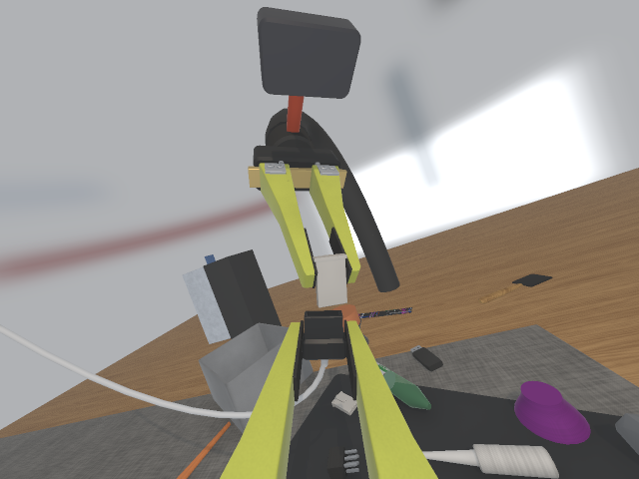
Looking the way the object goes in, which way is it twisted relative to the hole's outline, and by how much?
Counterclockwise, 15°
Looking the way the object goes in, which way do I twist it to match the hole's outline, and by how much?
Clockwise, 15°
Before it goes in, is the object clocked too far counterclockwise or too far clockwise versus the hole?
counterclockwise
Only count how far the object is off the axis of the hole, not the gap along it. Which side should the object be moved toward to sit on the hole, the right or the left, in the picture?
left
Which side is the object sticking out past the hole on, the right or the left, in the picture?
right
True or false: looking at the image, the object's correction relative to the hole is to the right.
False
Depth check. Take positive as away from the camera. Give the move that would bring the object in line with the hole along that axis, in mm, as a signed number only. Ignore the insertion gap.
-6.0
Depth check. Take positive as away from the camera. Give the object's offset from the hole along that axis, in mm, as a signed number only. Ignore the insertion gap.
+6.0
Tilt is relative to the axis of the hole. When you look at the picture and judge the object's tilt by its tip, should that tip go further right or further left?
The tip should go further left.
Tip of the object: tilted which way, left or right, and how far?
2° to the right
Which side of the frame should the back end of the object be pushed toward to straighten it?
Right
